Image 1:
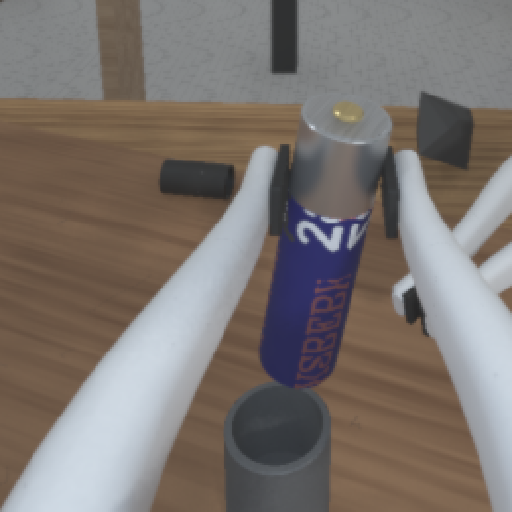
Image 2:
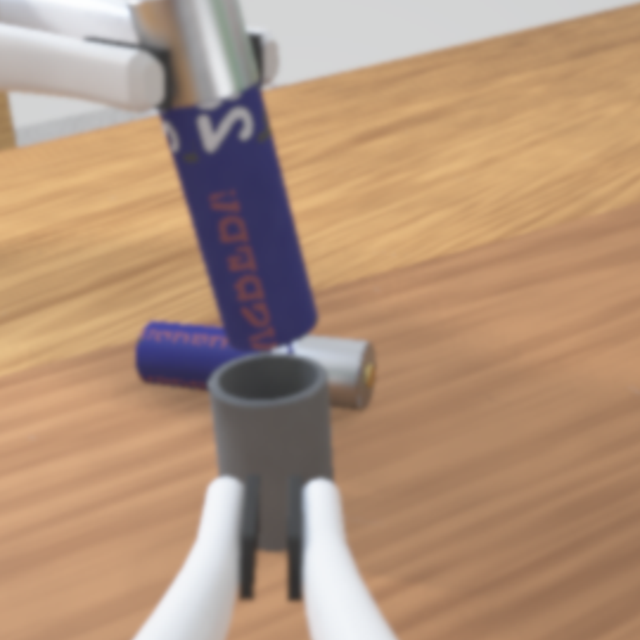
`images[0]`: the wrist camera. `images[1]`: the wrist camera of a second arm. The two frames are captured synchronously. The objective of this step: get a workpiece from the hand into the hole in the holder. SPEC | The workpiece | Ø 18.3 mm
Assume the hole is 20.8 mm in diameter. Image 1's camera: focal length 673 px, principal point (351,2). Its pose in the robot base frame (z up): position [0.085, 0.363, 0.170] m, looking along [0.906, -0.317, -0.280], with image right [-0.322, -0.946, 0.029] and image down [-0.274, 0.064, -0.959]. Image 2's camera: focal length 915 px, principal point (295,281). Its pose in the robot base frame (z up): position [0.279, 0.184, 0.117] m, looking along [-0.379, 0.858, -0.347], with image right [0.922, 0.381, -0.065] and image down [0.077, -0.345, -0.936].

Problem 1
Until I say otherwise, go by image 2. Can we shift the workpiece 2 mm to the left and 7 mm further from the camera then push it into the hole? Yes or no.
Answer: No. Tilt the workpiece's upper end 9.7 degrees to the right and 2.8 degrees further from the camera, pivoting on its tip. Then make that move, and push it straight in.
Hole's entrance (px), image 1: (278,422)
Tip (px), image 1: (297,354)
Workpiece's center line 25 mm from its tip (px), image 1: (314,271)
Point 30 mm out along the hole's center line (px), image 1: (277,314)
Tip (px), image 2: (273,329)
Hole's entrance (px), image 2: (268,376)
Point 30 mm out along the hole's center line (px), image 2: (256,237)
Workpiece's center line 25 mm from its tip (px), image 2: (240,209)
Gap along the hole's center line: 13 mm
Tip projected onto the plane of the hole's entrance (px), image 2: (278,392)
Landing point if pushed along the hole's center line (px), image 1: (297,400)
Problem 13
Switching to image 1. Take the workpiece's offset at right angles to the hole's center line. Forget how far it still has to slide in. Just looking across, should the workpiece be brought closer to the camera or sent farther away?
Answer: closer
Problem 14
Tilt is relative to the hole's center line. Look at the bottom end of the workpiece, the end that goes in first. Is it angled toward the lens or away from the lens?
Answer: away
